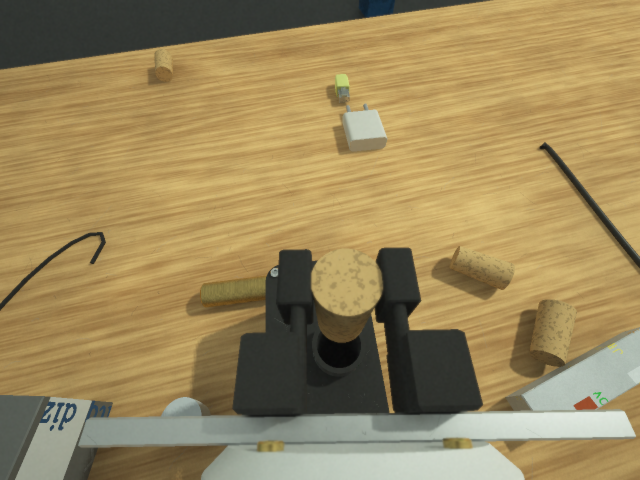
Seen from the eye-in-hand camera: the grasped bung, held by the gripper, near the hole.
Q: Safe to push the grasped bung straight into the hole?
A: No. Shift the grasped bung 5 mm down in the image. Then guide it straight in.
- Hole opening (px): (338, 344)
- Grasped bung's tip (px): (340, 318)
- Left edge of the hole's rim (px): (316, 344)
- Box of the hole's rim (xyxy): [316, 322, 361, 368]
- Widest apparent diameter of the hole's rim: 46 px
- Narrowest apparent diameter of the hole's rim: 44 px
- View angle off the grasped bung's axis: 17°
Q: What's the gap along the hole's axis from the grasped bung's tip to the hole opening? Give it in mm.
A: Can't tell exactly from nearly end-on: roughly 17 to 32 mm. A look from the side would settle it.
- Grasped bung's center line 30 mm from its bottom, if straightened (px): (345, 289)
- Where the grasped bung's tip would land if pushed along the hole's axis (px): (338, 333)
